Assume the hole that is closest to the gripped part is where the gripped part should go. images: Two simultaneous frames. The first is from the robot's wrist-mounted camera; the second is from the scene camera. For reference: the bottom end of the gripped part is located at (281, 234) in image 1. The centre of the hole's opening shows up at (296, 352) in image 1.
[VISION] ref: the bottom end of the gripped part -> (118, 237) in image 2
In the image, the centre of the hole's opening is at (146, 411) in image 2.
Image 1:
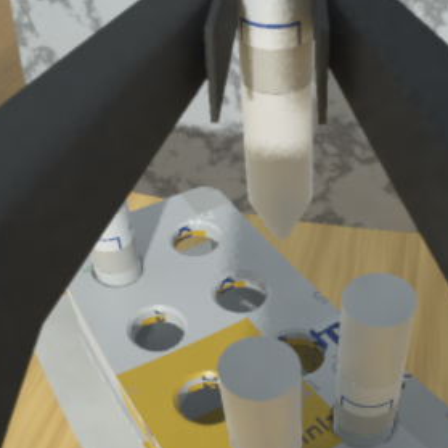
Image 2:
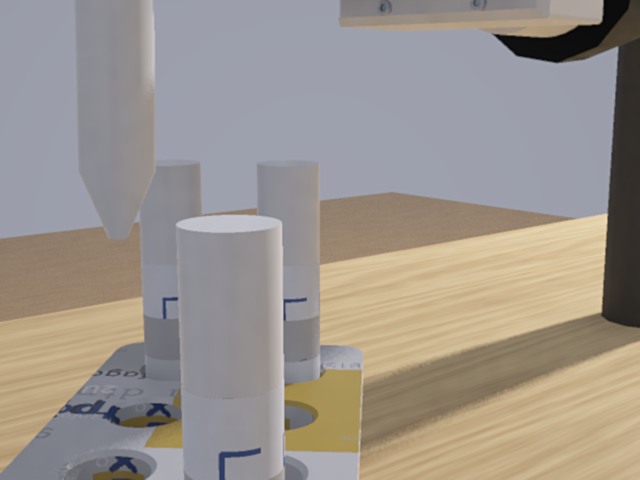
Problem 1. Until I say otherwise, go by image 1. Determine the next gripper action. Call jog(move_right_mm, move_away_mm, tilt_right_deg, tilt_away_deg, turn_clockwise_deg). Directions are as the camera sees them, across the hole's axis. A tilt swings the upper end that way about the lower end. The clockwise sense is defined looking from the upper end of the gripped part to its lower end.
jog(3.5, -9.0, 1, 2, 0)
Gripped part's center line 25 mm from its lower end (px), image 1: (279, 163)
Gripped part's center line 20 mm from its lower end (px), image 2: (116, 145)
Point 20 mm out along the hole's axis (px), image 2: (143, 329)
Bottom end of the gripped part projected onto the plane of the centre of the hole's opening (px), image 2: (126, 427)
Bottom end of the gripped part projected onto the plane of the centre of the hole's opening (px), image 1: (284, 329)
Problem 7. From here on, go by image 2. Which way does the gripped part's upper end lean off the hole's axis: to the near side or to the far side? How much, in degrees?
Far side, 1 degree
